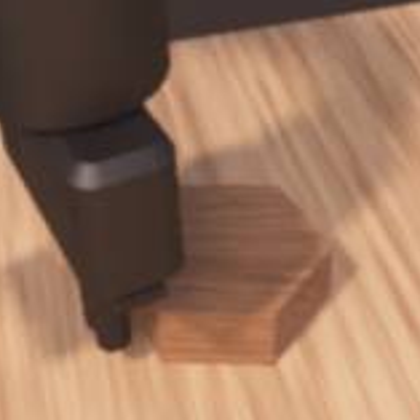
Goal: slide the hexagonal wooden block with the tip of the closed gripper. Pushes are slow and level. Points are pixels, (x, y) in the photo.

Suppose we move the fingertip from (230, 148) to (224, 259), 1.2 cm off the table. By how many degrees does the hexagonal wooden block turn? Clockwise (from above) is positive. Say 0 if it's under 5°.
0
